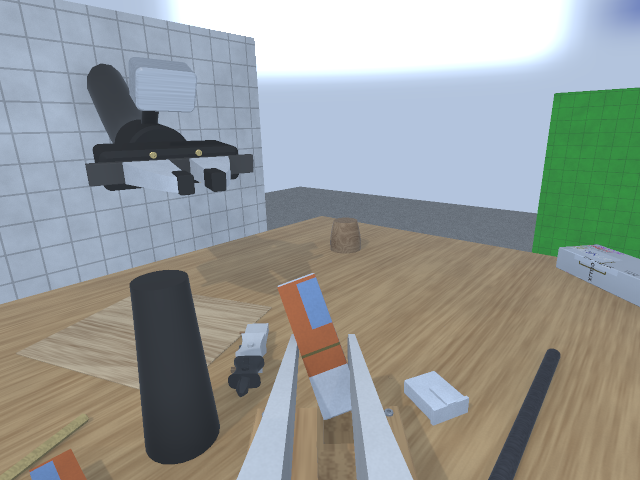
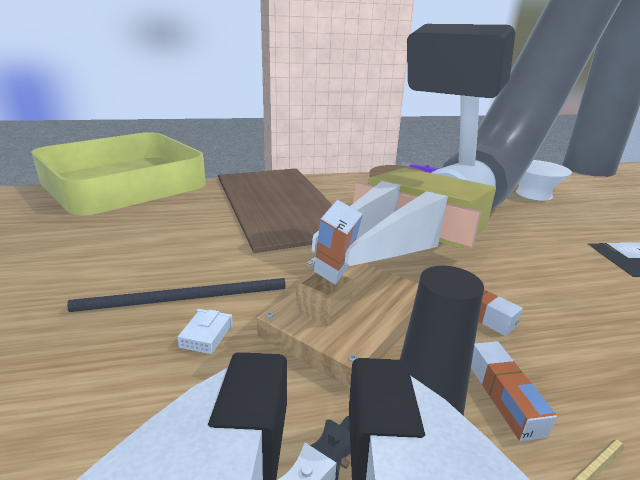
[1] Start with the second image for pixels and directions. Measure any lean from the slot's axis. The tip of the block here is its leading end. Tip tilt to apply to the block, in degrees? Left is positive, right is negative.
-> -4°

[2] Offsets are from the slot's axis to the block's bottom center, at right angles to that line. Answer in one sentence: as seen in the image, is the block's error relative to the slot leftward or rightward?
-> Its error is rightward.

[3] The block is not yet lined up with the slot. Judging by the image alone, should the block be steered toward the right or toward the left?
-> Toward the left

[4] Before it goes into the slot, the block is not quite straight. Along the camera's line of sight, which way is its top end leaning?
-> Toward the camera

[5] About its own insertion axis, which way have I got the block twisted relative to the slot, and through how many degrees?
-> Counterclockwise, through 4 degrees.

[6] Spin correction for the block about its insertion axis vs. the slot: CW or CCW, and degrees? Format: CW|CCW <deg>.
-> CW 4

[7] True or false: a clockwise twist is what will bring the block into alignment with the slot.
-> True
